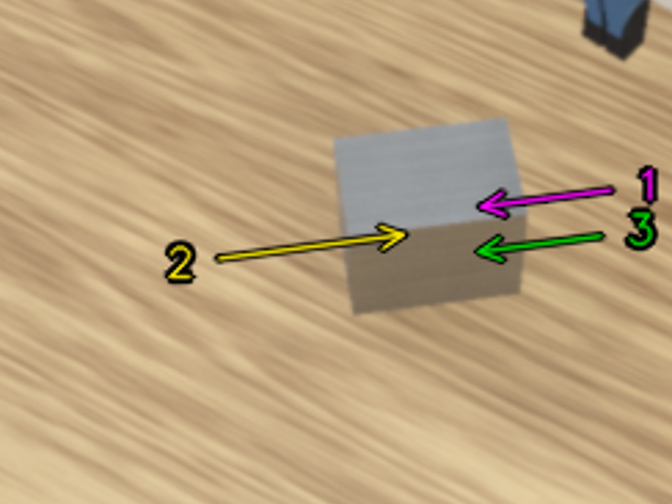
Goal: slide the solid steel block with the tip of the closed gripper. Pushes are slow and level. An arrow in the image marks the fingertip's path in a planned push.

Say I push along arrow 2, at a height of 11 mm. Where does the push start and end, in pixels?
From (218, 258) to (403, 234)

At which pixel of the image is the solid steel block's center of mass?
(428, 217)

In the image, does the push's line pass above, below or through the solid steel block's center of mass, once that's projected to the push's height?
Through it

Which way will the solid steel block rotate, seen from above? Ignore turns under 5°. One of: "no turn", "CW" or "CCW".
no turn
